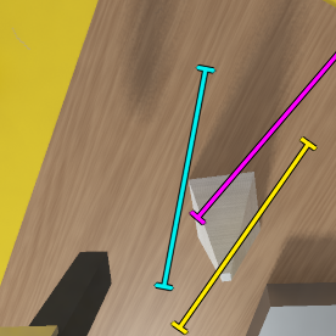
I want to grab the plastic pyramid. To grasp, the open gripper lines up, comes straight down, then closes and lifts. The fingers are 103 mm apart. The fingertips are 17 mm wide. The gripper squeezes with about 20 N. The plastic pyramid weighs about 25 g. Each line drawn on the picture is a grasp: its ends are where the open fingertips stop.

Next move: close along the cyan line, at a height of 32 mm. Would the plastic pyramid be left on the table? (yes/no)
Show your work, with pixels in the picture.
Open fingertips: (164, 286) and (205, 69)
Way in: clear.
Between the pads: nothing. They close 3 mm to the side of it.
Answer: yes
